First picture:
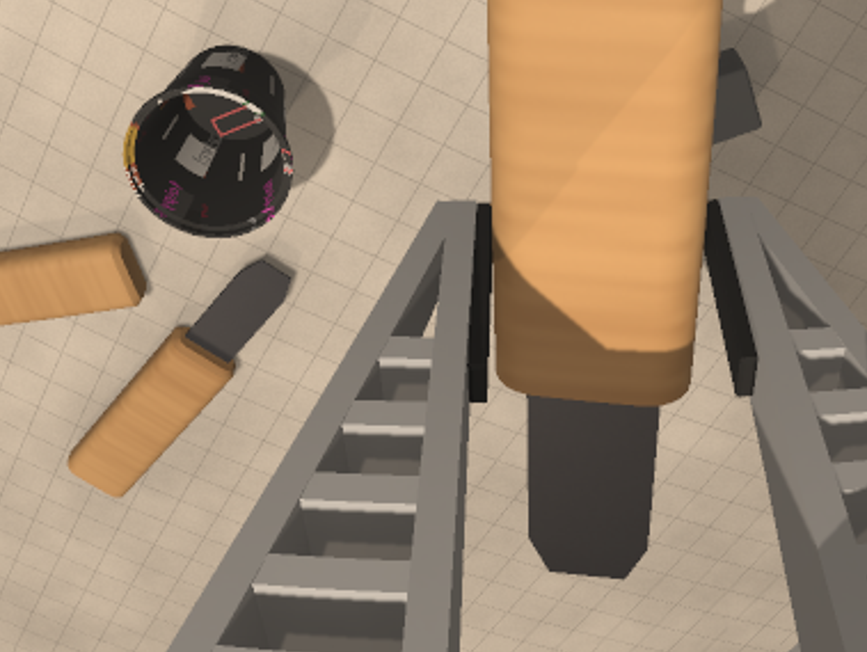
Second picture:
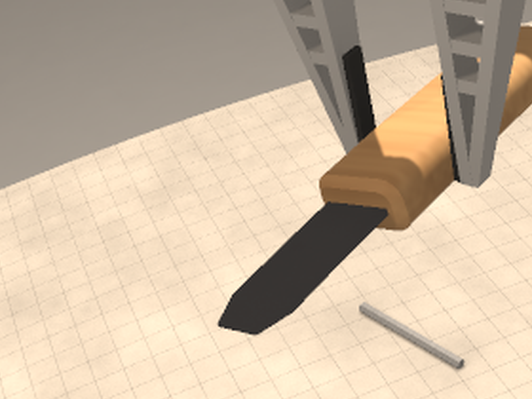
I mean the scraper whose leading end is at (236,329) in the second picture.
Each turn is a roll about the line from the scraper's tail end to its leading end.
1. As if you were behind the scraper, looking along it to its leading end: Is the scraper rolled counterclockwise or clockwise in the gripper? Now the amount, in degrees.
10° clockwise
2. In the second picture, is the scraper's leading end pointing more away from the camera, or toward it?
toward
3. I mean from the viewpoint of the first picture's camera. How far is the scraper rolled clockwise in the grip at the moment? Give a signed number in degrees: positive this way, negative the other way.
10
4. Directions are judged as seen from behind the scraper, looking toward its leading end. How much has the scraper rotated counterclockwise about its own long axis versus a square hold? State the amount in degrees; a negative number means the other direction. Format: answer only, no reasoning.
-10
